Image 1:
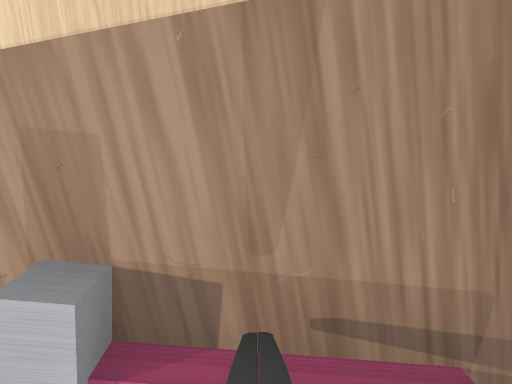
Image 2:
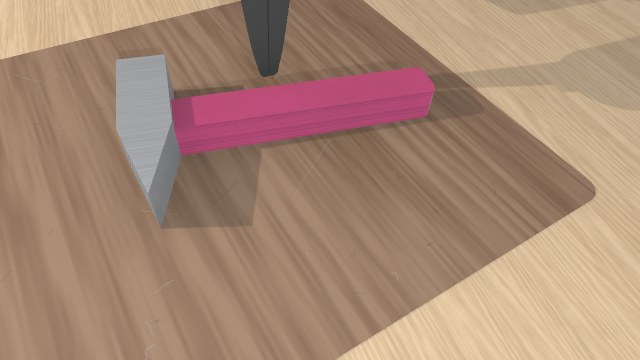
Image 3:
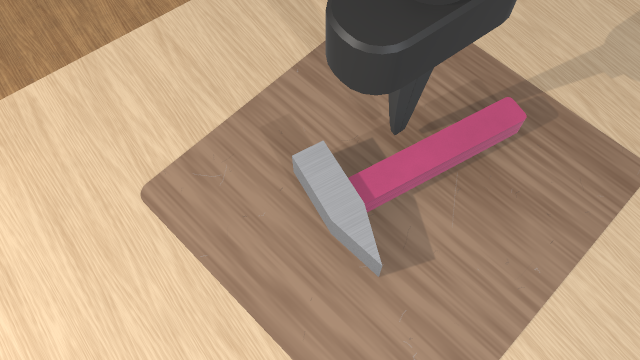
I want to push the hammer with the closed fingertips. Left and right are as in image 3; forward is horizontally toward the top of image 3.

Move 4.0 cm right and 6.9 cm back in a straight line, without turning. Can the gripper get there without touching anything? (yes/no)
no
